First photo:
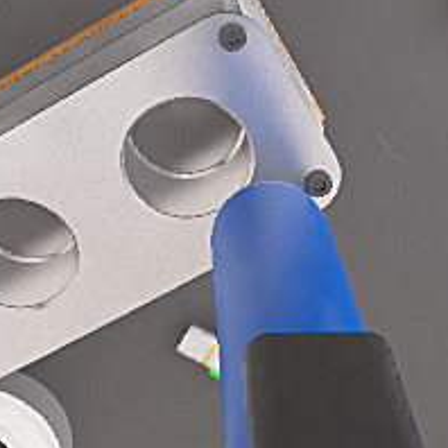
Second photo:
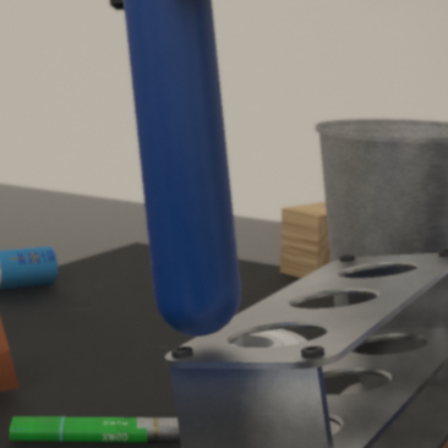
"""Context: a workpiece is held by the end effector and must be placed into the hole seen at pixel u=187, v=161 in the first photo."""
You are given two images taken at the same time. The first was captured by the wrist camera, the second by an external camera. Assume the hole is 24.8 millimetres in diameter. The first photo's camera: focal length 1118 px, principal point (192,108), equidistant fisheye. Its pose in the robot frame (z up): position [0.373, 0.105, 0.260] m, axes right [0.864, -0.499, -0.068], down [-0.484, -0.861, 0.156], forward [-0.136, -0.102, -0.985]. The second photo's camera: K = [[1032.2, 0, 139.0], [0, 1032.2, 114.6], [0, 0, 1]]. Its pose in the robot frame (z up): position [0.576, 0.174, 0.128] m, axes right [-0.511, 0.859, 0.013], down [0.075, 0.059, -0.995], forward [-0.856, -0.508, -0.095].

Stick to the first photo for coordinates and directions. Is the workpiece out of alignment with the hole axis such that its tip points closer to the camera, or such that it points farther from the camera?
Farther

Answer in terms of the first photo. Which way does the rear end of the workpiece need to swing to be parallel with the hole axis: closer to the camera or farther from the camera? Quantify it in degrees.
Farther, 3°

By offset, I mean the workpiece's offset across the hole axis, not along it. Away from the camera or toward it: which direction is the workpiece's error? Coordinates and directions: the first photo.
Away from the camera.
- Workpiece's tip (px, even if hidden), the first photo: (265,219)
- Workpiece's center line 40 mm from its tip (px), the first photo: (283,305)
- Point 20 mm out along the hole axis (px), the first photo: (189,200)
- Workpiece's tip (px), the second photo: (201,334)
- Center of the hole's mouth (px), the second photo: (278,334)
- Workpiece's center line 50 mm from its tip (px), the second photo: (181,140)
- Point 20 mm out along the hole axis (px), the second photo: (266,255)
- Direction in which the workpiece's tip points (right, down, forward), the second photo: [0.10, 0.99, 0.05]
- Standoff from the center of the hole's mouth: 2.1 mm
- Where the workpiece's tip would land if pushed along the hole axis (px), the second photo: (202,342)
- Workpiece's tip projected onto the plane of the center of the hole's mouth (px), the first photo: (264,215)

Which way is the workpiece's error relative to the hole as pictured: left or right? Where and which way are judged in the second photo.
Left

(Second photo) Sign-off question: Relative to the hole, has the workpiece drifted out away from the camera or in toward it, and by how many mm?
Out away from the camera, 1.7 mm

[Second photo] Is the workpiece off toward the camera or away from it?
away
